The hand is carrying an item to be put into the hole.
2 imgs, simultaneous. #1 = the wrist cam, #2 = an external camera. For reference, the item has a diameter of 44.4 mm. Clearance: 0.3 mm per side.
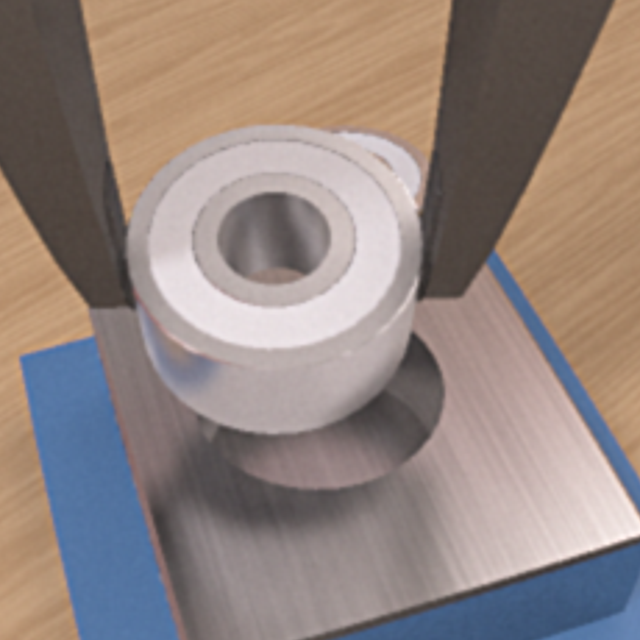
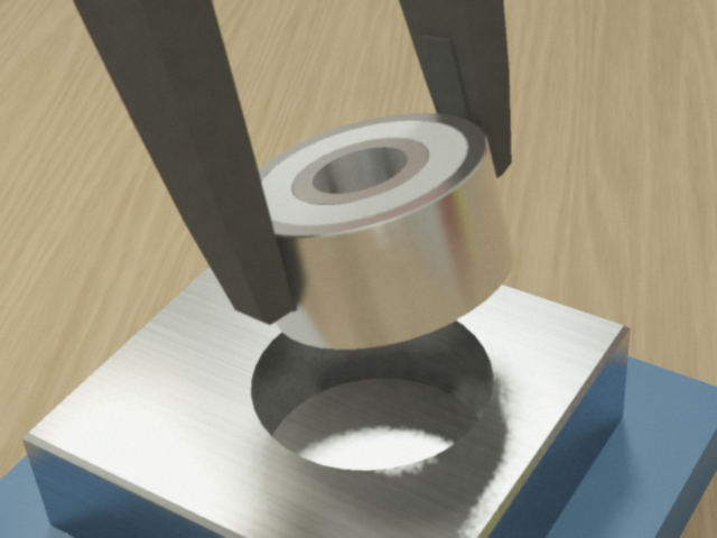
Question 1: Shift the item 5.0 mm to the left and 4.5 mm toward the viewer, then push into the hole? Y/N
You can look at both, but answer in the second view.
No. Tilt the item's tail end 11 degrees to the right and 11 degrees toward the viewer, pivoting on its leading end. Then make that move, and guide it straight in.
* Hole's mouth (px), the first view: [319, 387]
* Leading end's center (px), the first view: [276, 311]
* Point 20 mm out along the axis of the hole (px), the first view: [316, 307]
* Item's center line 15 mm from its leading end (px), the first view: [274, 261]
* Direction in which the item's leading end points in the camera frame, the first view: [0.01, 0.36, 0.93]
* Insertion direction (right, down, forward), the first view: [0.05, 0.59, 0.81]
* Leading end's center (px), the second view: [391, 277]
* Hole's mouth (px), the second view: [371, 378]
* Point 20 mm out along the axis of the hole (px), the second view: [364, 295]
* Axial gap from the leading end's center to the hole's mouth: 19.9 mm
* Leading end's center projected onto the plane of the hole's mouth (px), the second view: [396, 359]
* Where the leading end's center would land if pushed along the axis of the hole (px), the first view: [281, 390]

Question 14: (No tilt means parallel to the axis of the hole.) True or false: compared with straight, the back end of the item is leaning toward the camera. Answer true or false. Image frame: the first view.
true

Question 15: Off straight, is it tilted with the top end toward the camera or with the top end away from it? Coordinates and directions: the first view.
Top toward
